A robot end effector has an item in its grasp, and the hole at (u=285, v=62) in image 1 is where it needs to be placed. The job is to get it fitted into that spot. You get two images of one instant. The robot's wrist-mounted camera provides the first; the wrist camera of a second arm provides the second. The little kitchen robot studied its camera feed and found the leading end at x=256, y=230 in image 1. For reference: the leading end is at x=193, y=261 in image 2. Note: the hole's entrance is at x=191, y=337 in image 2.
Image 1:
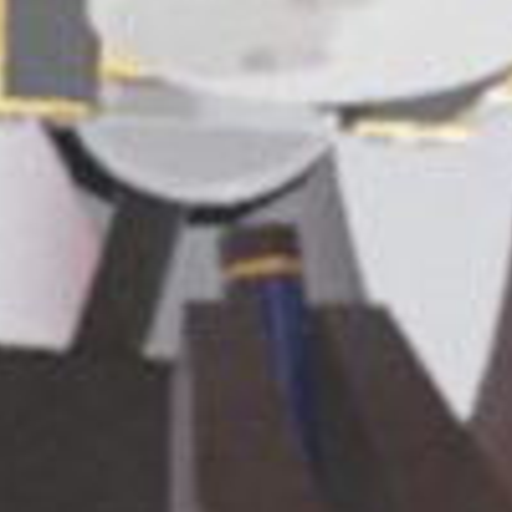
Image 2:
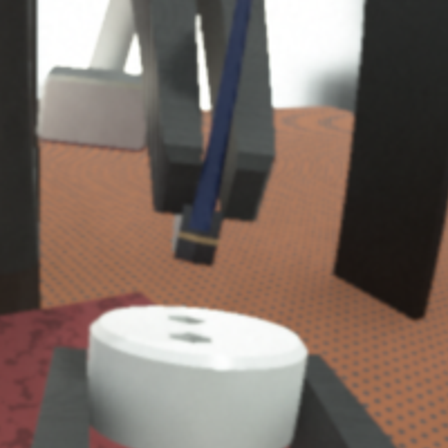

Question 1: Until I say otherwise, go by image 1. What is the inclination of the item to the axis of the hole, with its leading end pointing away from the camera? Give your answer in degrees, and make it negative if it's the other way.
-1
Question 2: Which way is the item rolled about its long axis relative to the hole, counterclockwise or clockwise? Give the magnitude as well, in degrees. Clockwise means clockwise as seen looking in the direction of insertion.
Unclear from this view: probably between 34 degrees clockwise and 5 degrees clockwise. I'd look again from closer, or from another side.
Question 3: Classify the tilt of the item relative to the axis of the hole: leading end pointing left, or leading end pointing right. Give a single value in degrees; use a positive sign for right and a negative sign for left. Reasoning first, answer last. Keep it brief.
Leading end at x=256, y=230
10 mm back along its center line: x=271, y=353
If it were straight, that would be at x=256, y=354
The difference has a component of 14.8 px right
At about 12.91 px/mm, that's 14.8 / 12.91 = 1.1 mm
Its rear end leans asin(1.1 / 10) = 6° that way, so its leading end points left
So: -6
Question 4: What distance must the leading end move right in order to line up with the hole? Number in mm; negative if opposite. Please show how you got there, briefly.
Leading end at x=256, y=230, hole at x=285, y=62
Gap along the axis ≈ 12.5 mm
Pushed straight in, it lands at x=255, y=81
Its miss has a component of 31.3 px left
Scale that way ≈ 12.5 px/mm
Offset = 31.3 / 12.5 = 2.5 mm
So: 2.5
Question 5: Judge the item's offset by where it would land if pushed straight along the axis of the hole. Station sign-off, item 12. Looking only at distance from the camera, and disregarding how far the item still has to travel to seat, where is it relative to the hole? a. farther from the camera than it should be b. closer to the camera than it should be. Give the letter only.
a
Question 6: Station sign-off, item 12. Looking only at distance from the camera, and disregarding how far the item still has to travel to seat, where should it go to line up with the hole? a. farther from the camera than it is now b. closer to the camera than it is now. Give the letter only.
b
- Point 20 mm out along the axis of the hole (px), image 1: x=289, y=312
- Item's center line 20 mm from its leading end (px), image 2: x=221, y=126
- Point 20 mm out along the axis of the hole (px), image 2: x=205, y=209
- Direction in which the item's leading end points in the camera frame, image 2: [-0.19, 0.97, 0.15]
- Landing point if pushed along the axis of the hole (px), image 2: x=184, y=345
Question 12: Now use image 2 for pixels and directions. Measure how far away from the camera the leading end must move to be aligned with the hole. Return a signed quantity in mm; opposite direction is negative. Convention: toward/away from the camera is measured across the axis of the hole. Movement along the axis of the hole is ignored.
5.1
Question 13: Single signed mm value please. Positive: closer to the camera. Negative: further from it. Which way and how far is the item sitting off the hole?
5.1
